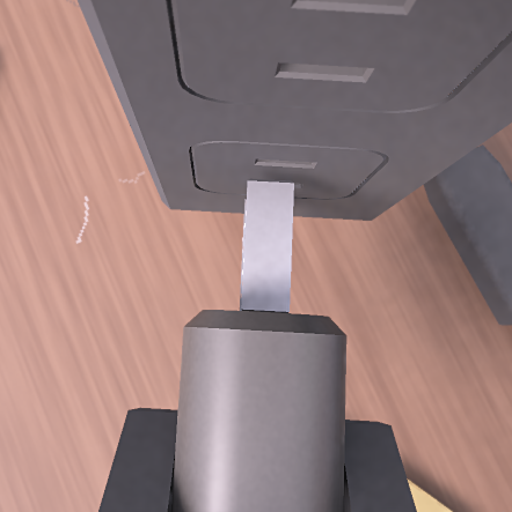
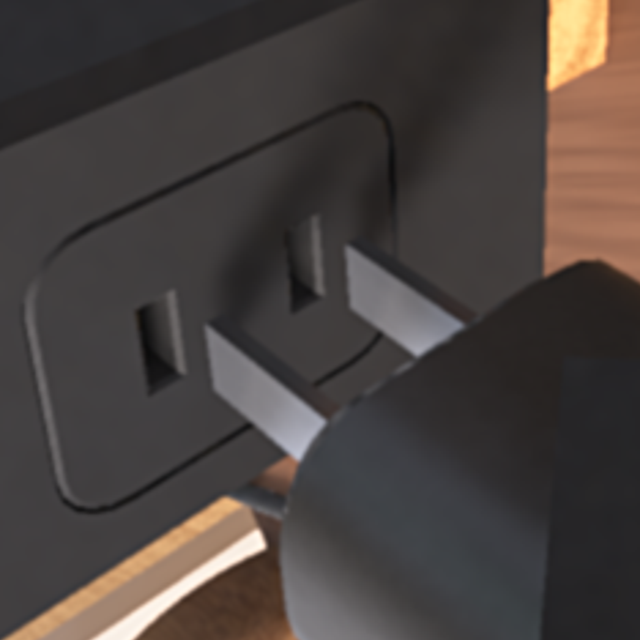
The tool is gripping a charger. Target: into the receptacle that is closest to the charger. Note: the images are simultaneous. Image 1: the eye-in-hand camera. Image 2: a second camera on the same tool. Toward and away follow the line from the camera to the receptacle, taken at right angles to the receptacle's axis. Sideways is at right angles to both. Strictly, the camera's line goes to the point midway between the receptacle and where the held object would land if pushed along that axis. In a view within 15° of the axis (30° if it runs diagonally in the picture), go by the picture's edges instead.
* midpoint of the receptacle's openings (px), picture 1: (280, 174)
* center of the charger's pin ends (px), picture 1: (267, 190)
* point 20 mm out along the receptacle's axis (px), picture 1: (274, 318)
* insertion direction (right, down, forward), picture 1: [0.06, -0.98, 0.19]
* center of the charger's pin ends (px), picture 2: (286, 308)
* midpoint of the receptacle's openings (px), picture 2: (235, 303)
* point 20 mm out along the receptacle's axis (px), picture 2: (416, 442)
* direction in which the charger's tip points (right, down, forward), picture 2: [-0.73, -0.36, 0.59]
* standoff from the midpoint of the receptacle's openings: 1.6 mm
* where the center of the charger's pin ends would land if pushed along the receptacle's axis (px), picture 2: (273, 298)
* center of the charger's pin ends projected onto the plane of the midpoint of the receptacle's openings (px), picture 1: (268, 179)
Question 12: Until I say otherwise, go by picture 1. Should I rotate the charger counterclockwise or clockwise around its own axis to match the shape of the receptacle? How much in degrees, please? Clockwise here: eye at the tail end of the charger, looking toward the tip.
1 deg clockwise
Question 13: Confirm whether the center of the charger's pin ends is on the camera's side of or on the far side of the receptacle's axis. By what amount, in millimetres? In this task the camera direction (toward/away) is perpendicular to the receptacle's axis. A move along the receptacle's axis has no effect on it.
3.2 mm to the far side
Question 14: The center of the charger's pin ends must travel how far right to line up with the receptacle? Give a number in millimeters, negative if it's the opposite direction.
+1.8
